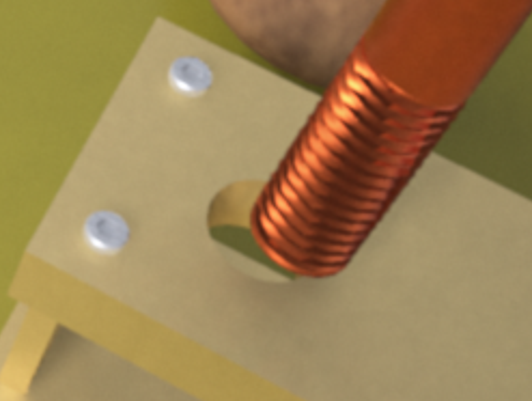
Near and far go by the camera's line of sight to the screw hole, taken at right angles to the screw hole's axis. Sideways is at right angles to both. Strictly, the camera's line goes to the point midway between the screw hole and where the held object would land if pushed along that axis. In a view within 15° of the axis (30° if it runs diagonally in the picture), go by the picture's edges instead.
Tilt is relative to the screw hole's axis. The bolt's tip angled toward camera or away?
toward
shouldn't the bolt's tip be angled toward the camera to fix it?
no
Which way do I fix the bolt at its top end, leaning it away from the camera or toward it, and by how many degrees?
Toward the camera, 7.6°
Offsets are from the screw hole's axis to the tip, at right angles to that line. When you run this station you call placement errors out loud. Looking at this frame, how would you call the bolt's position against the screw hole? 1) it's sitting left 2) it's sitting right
2
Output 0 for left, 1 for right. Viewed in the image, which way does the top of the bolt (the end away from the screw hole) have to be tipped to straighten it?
0
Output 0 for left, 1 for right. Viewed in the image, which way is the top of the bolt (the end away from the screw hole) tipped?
1
